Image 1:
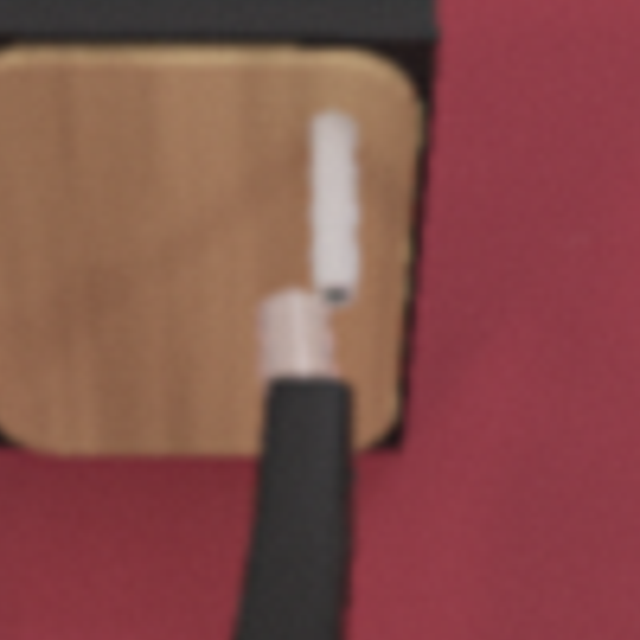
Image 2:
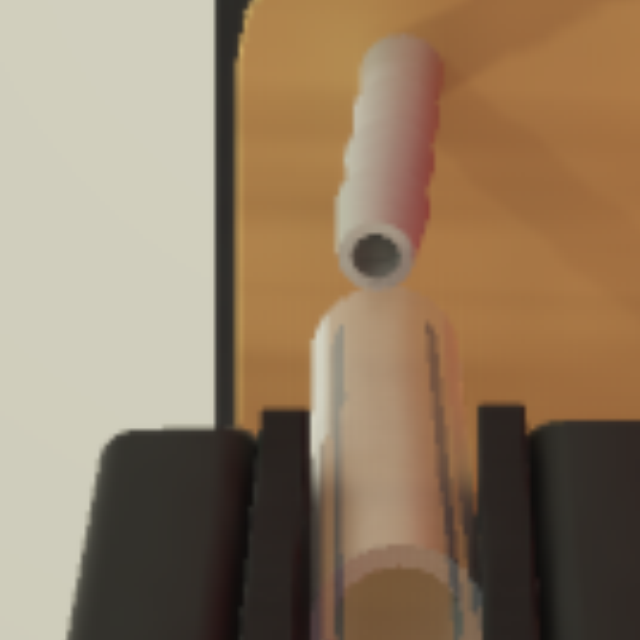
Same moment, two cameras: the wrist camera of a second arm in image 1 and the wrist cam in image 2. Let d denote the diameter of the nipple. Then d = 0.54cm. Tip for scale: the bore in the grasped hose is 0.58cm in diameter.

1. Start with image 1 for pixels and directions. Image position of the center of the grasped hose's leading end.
(292, 311)
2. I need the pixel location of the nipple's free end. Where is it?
(336, 294)
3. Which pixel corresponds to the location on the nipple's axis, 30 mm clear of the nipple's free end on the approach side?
(340, 517)
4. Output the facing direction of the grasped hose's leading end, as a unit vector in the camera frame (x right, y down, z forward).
[-0.06, -0.81, 0.58]
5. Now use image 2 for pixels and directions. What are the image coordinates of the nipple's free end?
(375, 256)
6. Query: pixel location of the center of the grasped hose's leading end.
(385, 350)
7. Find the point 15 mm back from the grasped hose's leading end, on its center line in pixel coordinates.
(391, 482)
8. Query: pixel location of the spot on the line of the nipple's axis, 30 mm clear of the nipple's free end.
(330, 564)
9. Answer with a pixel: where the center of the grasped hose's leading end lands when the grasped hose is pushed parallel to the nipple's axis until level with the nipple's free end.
(387, 334)
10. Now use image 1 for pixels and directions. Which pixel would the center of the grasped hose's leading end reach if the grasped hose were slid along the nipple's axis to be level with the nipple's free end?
(292, 298)
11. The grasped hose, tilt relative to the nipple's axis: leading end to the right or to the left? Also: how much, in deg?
3° left
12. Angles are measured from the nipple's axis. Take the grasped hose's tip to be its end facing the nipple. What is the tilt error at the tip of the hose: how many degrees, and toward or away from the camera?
5° toward the camera
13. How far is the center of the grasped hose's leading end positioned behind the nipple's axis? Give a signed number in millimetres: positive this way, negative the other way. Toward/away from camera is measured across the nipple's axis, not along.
1
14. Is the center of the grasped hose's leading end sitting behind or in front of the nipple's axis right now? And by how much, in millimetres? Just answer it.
1 mm behind
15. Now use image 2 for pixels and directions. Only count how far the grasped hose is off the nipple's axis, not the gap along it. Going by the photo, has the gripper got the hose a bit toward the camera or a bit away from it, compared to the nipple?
A bit away from the camera, 5 mm.
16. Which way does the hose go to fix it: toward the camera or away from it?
Toward the camera, 5 mm.
